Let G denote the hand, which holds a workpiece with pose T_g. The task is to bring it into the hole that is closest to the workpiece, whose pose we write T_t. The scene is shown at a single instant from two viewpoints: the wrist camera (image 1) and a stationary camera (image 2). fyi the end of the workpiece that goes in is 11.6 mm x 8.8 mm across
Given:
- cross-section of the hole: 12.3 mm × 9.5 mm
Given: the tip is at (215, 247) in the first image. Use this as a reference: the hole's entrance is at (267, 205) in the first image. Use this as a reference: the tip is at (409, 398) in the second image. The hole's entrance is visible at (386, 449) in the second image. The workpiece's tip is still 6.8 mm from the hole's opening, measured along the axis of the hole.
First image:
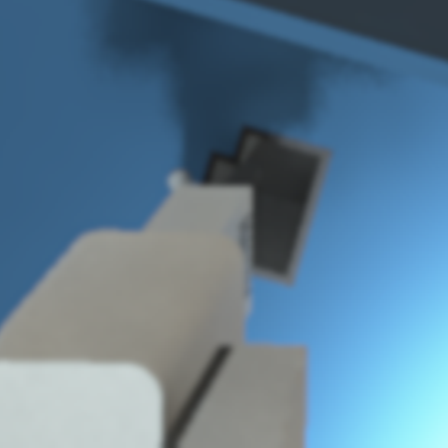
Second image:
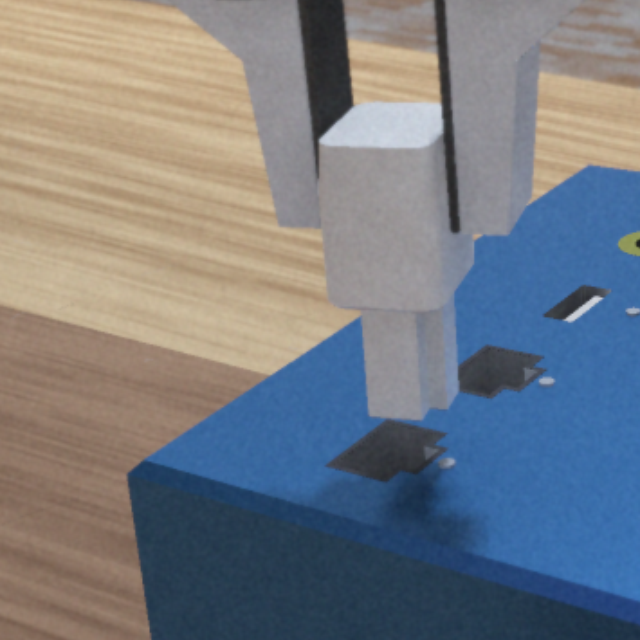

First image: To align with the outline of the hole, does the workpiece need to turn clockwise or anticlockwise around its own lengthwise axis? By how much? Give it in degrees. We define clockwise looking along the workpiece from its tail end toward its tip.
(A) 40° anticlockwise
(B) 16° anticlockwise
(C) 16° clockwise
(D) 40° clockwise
C
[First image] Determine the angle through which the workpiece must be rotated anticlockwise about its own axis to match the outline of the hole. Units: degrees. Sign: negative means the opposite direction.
-16
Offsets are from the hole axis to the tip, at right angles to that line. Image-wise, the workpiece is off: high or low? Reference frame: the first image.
Low
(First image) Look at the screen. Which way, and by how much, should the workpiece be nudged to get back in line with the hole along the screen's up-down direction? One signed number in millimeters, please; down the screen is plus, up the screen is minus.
-1.0 mm
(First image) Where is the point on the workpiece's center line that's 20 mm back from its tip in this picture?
(138, 363)
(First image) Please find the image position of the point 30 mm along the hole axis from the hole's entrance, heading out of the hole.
(164, 372)
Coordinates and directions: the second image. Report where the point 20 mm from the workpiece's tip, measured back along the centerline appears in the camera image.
(399, 244)
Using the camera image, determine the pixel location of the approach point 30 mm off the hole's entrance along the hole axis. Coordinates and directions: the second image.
(370, 221)
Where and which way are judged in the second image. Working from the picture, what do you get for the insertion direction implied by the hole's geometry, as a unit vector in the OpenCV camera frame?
[0.09, 0.88, 0.46]
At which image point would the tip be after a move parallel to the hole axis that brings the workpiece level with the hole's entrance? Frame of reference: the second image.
(412, 448)
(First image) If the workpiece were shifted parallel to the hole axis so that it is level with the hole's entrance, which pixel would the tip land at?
(236, 215)
